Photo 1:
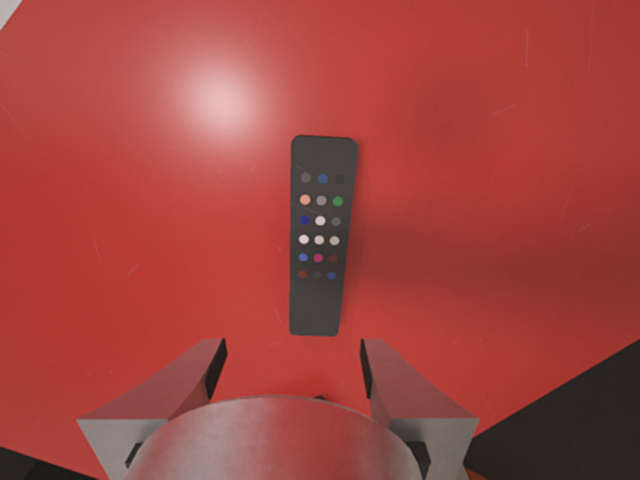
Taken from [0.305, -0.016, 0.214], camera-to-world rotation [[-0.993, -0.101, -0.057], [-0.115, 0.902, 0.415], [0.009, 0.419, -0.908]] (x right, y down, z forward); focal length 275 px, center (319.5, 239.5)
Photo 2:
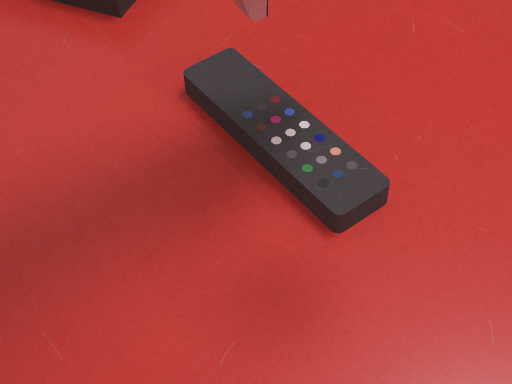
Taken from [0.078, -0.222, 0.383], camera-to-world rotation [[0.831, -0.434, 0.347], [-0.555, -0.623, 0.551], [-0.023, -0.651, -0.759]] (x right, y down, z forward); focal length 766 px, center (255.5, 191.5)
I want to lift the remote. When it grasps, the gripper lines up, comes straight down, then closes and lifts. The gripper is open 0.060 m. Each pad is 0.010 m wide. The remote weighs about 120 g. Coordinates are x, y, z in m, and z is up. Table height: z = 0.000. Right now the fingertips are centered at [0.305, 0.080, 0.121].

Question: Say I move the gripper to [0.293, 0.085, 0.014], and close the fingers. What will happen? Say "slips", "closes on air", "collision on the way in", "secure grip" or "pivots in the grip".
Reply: secure grip
